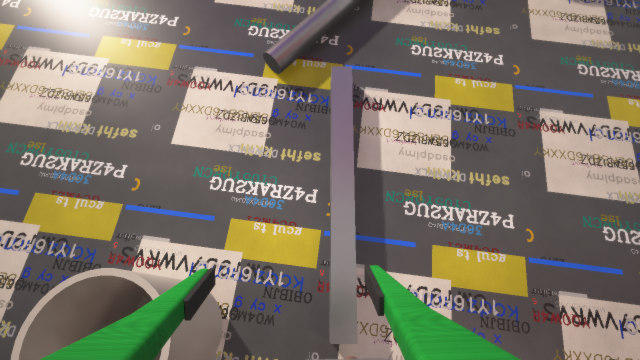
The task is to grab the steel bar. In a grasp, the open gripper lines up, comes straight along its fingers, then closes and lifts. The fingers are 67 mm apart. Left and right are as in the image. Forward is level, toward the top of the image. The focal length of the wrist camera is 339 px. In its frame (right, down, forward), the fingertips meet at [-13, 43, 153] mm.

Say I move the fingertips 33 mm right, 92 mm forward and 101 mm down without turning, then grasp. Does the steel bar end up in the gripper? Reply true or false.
true

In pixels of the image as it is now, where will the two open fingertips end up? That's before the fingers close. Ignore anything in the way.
[300, 168] and [381, 167]

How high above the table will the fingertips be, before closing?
9 mm
